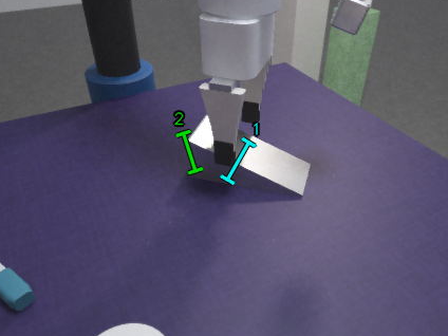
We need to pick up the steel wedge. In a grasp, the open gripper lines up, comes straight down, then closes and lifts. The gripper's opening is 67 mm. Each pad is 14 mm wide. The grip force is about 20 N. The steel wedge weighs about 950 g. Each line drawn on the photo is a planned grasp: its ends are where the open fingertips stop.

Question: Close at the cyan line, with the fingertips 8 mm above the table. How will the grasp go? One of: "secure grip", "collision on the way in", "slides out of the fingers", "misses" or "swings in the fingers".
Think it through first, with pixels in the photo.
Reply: Open fingertips: (227, 179) and (248, 142)
Way in: clear.
The fingers overlap it by 22 mm from their tips.
Width at the pads: 50 mm
Once gripped, the pads press on it head-on.
Weight: about 950 g
Center of mass: (236, 157), 1 mm horizontally from the middle of where it's gripped
The pads can hold that.
Answer: secure grip
